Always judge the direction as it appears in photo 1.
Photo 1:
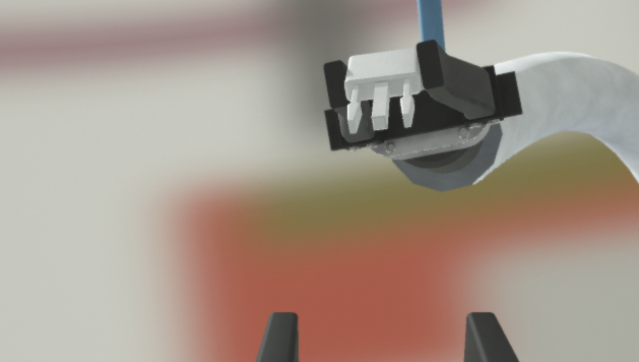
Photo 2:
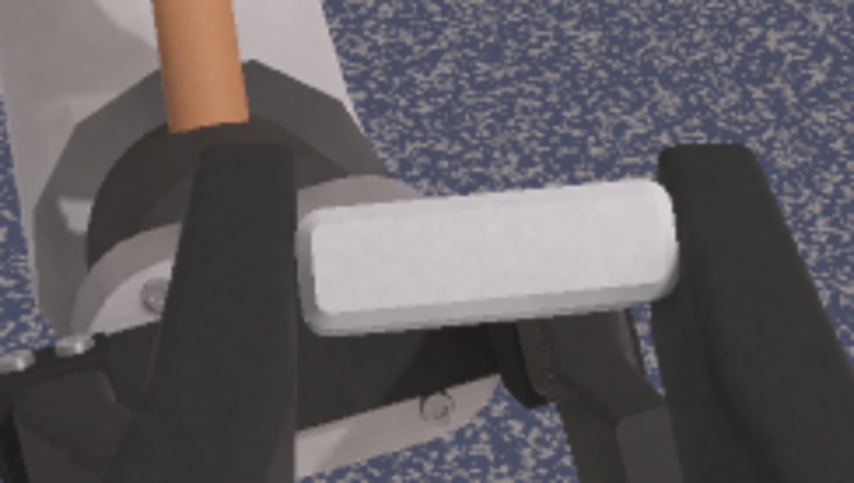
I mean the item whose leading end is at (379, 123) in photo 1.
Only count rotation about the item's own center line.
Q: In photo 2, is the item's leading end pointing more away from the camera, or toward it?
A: Away
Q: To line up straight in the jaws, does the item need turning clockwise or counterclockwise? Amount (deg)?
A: 5.2° counterclockwise
